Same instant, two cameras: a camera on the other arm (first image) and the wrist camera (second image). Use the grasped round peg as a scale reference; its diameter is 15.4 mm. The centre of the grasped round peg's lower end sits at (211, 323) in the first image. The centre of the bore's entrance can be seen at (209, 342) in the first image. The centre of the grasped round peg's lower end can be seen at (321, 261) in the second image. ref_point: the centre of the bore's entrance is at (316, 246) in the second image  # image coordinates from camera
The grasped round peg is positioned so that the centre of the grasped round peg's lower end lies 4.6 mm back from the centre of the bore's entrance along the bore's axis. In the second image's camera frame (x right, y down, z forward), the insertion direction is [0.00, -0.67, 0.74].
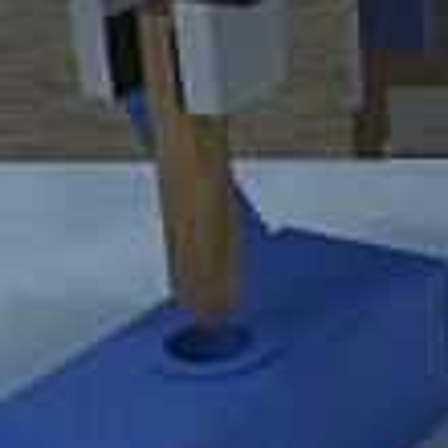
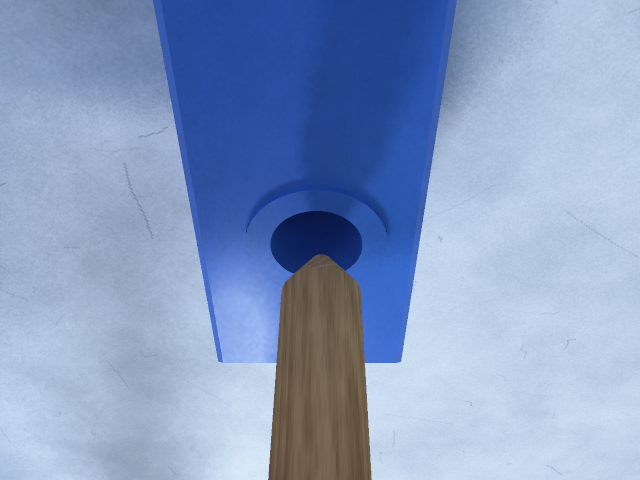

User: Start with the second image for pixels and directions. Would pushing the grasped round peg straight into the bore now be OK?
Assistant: Yes. It's lined up and straight, so push it straight in.
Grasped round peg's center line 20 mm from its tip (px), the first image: (201, 236)
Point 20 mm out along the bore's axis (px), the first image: (200, 256)
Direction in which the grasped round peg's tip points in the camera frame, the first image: [0.06, 0.91, 0.40]
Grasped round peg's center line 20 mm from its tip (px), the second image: (320, 339)
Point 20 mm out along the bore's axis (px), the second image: (316, 320)
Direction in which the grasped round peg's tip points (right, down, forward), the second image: [0.01, -0.67, 0.74]
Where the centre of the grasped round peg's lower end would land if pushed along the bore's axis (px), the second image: (321, 246)
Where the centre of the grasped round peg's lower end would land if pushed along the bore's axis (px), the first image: (213, 343)
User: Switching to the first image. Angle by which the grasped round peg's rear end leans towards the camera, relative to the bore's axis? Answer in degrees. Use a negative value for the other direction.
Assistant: 0
